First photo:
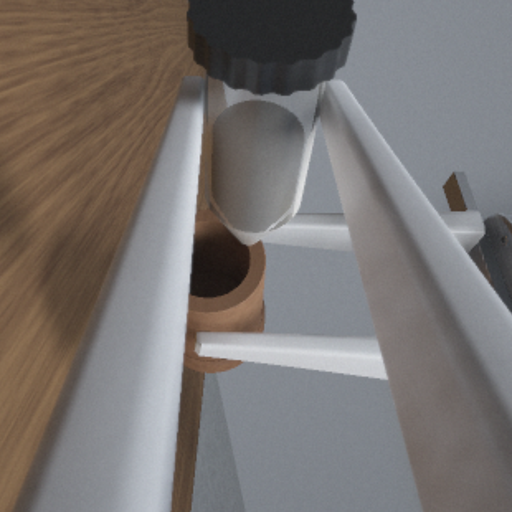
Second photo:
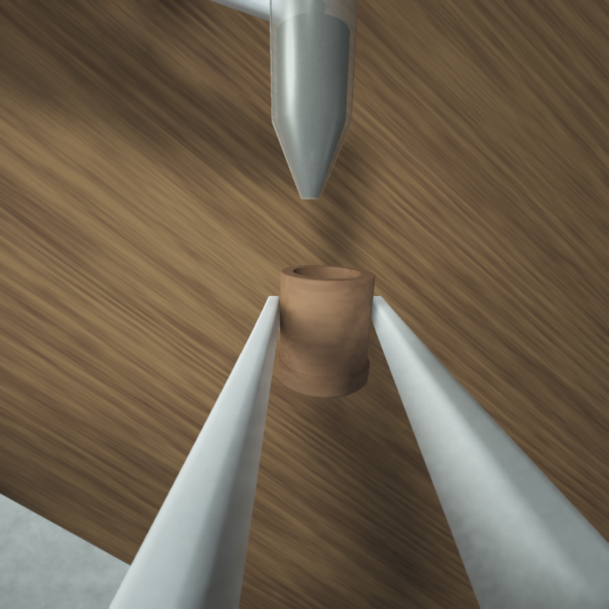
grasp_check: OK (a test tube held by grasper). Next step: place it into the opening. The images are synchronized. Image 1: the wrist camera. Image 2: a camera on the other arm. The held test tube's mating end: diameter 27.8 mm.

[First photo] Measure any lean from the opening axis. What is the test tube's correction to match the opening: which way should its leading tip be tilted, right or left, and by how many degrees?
Right, 2 degrees
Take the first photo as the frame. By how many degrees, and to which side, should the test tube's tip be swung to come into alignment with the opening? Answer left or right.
2 degrees, right
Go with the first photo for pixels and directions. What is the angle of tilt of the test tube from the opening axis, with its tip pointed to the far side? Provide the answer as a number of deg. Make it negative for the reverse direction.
1
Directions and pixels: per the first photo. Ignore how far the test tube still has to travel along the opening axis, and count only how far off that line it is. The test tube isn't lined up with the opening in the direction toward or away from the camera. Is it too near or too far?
Too near
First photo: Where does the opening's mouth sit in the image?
[208, 257]
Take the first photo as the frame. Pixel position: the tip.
[248, 235]
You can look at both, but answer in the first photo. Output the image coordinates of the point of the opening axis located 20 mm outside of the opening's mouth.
[206, 227]
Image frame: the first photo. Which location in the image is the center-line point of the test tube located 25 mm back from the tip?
[252, 189]
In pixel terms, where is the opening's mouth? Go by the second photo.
[327, 271]
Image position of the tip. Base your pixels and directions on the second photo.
[310, 199]
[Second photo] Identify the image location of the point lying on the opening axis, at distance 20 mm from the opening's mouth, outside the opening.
[329, 225]
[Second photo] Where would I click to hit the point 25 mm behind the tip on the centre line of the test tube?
[311, 123]
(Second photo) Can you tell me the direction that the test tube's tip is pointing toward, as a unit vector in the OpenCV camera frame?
[-0.01, 0.95, 0.31]
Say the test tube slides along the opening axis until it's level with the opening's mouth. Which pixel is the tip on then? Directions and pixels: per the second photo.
[307, 276]
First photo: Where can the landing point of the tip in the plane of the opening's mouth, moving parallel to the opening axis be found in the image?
[246, 280]
